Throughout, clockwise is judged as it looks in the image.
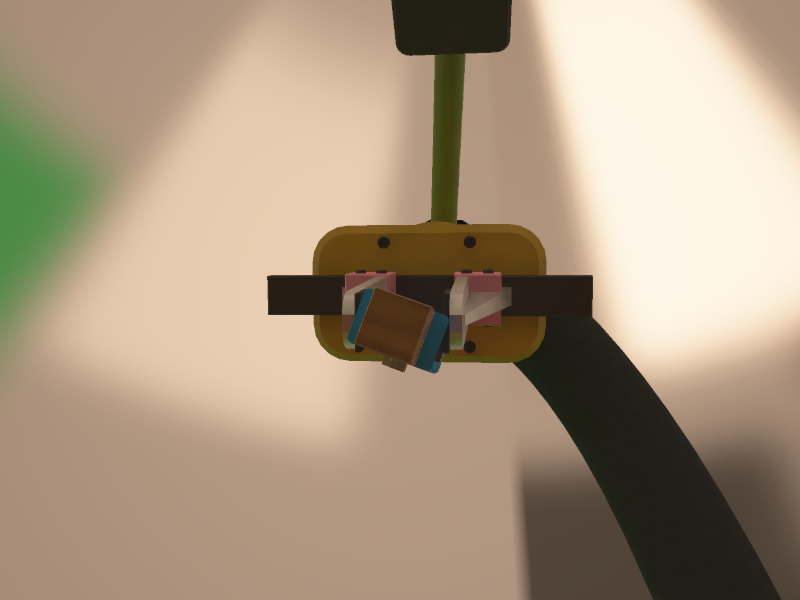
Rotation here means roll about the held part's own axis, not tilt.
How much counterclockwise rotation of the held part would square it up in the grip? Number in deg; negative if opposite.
20
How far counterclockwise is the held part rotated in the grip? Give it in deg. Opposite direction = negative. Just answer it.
-20
